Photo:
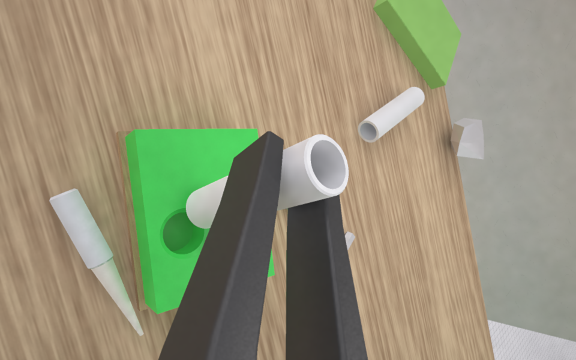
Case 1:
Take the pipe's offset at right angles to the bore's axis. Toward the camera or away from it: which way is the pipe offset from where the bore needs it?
Away
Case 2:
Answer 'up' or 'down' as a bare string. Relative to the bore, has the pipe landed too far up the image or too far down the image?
up
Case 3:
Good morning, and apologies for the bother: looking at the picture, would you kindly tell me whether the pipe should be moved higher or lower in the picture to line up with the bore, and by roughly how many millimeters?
Lower, by 13.3 mm
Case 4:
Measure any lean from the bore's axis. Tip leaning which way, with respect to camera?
Toward the camera.
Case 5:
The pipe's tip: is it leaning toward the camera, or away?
toward
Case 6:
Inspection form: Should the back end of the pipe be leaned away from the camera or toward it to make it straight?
The back end should be leaned 3° toward the camera.
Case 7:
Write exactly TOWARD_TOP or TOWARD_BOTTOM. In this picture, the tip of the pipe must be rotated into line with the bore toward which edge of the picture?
TOWARD_TOP
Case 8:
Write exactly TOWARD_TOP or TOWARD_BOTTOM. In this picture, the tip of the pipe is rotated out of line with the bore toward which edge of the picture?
TOWARD_BOTTOM
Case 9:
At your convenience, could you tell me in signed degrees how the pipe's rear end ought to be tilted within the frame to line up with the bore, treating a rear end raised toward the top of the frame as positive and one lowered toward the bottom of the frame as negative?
-10°
